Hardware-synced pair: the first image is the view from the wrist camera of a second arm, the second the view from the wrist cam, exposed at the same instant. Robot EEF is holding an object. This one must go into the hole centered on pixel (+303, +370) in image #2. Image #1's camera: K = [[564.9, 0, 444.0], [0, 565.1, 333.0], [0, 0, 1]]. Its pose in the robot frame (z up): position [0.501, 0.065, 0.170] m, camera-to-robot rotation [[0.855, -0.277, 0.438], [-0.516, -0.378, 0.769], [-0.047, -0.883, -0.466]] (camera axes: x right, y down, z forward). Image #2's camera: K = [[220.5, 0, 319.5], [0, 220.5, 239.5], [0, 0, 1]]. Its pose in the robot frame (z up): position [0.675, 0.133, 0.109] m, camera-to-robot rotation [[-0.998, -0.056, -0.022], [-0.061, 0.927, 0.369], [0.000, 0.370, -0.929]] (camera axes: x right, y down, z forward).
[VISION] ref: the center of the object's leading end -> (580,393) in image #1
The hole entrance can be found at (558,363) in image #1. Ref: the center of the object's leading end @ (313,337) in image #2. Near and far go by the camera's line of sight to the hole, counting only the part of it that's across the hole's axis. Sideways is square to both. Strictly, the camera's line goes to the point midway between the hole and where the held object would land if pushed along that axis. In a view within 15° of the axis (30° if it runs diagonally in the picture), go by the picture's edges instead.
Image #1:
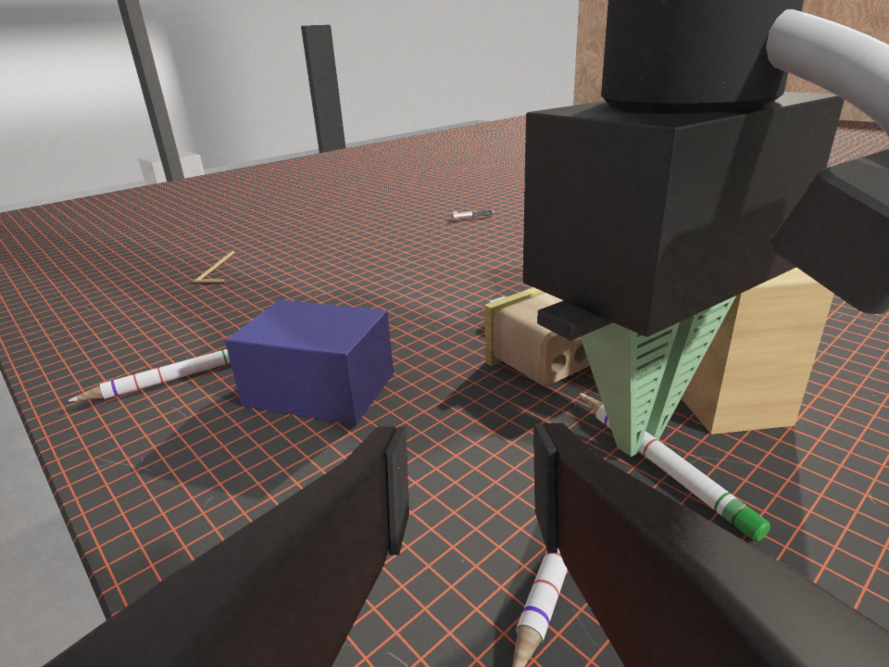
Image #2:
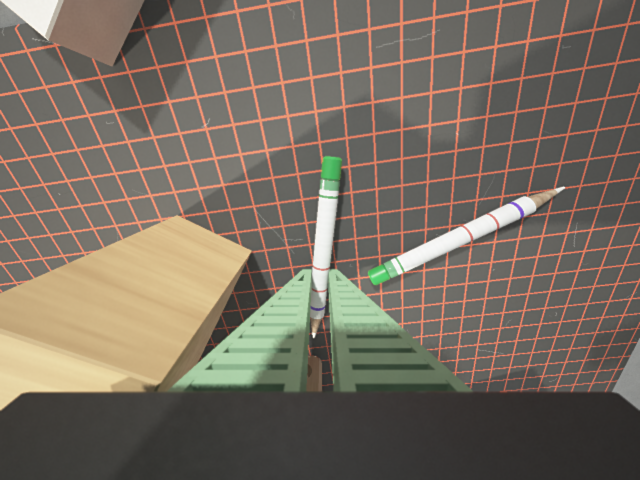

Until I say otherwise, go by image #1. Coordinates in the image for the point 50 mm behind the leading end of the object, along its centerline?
(658,453)
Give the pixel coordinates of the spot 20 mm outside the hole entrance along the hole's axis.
(587,379)
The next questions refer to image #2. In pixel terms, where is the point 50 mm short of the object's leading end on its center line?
(322,258)
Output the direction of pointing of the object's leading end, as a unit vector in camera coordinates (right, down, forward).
[-0.09, 0.94, 0.32]
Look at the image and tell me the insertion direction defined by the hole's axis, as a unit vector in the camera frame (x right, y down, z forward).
[0.00, 0.93, 0.37]
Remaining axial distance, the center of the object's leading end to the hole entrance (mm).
21.7 mm
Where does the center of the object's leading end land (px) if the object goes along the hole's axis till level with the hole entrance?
(314,363)
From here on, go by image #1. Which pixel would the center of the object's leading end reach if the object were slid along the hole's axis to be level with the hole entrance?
(549,375)
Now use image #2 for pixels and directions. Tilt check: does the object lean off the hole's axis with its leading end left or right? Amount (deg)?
Left, 5°
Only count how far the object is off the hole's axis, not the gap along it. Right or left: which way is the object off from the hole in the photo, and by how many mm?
Right, 6.9 mm
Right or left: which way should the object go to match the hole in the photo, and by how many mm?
Left, 6.9 mm
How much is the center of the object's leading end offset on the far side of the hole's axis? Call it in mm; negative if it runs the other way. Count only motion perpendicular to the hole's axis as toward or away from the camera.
+4.2
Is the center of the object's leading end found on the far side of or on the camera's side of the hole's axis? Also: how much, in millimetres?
Far side, 4.2 mm
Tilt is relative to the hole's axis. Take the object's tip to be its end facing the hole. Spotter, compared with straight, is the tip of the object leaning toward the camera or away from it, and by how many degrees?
Toward the camera, 2°
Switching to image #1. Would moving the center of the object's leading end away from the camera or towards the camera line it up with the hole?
Away
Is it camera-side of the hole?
Yes.
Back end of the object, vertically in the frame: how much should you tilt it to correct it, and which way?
6°, up
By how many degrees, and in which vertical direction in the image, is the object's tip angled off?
6° up
